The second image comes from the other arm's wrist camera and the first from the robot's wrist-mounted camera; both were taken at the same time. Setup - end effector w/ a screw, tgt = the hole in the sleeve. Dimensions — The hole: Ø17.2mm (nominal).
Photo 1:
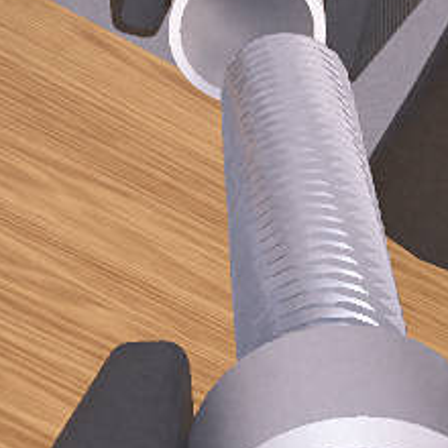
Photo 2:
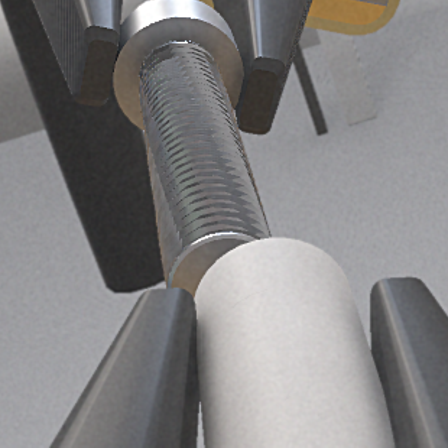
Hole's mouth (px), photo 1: (247, 32)
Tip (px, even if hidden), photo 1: (284, 89)
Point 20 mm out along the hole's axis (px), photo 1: (246, 92)
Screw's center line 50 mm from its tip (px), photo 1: (313, 289)
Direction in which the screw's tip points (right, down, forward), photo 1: [-0.08, -0.35, 0.93]
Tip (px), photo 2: (225, 287)
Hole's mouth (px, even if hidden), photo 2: (273, 309)
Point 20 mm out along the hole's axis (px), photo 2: (257, 234)
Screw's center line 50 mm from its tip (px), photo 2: (192, 137)
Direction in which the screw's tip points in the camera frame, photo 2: [0.16, 0.36, -0.92]
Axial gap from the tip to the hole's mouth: 11 mm
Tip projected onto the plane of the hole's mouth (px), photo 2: (231, 330)
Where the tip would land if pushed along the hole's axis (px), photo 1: (283, 57)
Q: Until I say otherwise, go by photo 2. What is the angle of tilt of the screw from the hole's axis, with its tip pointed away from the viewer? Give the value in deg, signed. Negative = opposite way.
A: 1
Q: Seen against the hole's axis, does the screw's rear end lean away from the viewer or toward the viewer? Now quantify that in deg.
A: Toward, 1 degree
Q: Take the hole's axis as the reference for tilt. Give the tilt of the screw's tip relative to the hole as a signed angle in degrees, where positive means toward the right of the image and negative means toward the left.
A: +2°
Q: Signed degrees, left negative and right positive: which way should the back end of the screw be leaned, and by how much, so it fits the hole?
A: +2°
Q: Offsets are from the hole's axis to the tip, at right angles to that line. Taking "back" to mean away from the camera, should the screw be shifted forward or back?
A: forward
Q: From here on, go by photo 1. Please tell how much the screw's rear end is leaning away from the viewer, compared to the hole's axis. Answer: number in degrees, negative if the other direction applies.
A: 0
